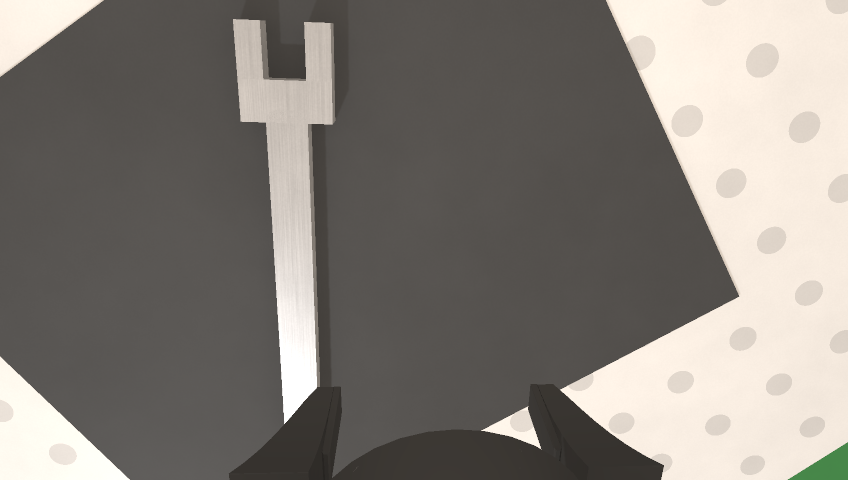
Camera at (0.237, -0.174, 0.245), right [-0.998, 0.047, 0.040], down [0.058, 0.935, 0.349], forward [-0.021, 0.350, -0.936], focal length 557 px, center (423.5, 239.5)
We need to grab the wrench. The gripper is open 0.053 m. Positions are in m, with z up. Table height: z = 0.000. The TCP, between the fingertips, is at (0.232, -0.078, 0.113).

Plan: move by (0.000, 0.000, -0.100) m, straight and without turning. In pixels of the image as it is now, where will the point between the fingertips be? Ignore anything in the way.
(422, 261)

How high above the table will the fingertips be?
0.013 m

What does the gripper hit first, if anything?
Nothing

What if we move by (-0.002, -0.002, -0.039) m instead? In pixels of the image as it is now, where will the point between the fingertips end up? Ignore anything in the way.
(435, 323)

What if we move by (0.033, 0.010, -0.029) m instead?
(332, 376)

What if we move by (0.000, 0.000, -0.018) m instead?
(432, 362)

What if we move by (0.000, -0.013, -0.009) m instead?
(432, 340)

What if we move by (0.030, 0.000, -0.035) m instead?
(342, 340)

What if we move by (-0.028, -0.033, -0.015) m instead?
(523, 261)
